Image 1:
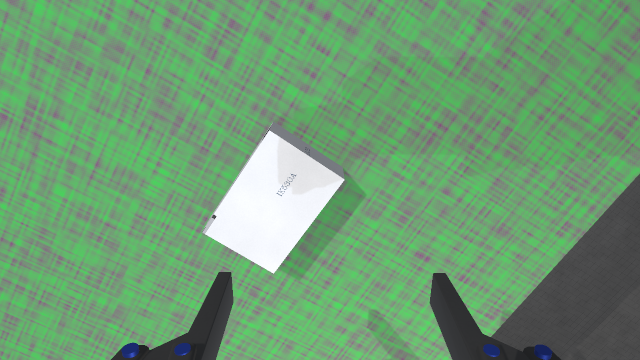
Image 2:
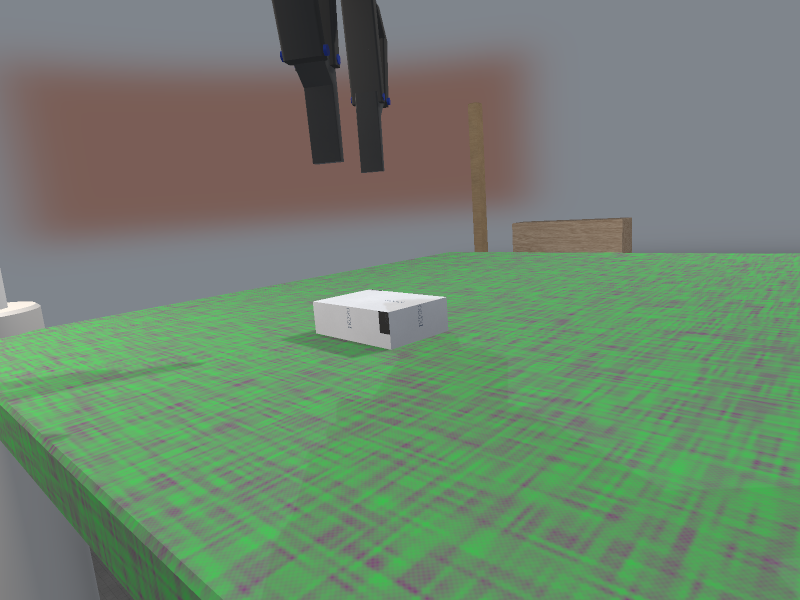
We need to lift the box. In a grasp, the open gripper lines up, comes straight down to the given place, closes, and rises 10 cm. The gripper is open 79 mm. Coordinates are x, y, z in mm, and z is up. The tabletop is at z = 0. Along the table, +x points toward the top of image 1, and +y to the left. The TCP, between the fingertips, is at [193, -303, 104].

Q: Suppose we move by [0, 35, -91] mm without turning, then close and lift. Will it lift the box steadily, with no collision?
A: Yes
